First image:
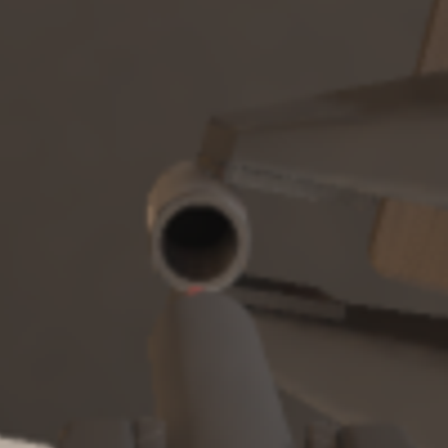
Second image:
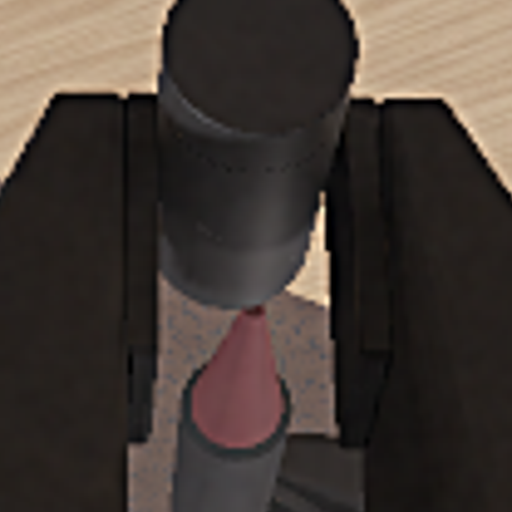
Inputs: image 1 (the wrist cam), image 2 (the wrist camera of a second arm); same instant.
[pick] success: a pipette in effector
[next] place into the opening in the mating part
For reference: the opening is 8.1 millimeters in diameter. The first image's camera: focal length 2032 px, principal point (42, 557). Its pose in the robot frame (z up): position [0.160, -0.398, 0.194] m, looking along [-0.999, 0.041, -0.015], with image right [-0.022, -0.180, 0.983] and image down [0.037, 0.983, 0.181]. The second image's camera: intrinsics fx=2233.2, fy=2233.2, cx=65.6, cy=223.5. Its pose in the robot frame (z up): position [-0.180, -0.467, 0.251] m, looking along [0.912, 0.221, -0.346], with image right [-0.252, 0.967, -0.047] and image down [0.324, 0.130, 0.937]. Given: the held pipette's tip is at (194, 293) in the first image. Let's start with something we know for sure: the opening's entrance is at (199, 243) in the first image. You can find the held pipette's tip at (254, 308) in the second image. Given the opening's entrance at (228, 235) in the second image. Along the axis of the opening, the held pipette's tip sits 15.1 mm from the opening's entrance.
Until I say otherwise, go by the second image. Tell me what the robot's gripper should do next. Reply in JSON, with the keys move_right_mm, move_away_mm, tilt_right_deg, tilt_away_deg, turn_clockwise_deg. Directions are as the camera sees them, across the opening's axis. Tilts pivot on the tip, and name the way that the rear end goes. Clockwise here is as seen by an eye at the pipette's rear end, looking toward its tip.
{"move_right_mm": -2.6, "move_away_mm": -0.7, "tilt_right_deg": -1, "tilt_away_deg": 1, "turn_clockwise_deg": 0}
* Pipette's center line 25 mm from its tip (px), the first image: (204, 348)
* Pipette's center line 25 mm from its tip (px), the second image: (235, 412)
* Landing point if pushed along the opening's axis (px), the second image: (270, 233)
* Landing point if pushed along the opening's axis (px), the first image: (191, 268)
